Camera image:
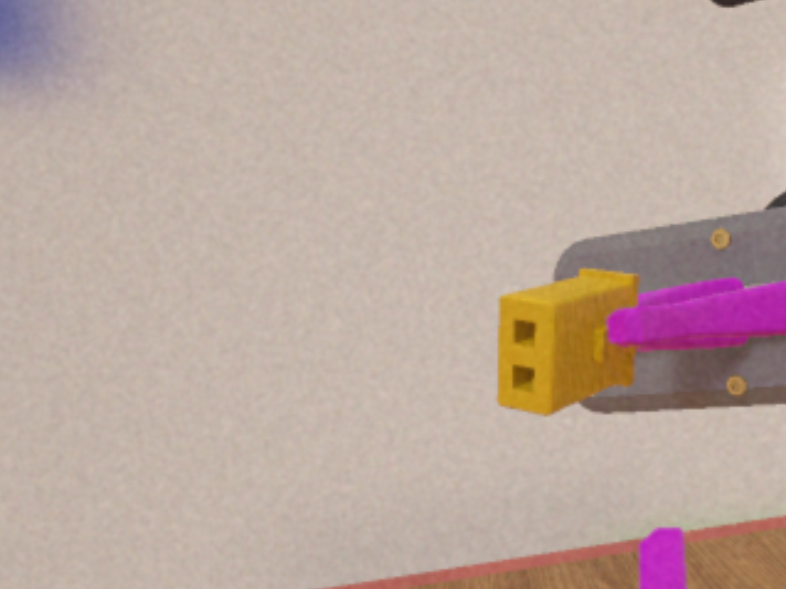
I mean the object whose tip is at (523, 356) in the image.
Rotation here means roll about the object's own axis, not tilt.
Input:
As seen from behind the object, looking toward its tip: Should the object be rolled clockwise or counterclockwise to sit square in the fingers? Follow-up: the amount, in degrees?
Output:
Clockwise, 14°
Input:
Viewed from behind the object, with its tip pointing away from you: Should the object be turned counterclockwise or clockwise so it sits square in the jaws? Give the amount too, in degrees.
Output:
Clockwise, 14°
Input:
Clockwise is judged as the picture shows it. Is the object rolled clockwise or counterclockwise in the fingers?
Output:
Clockwise
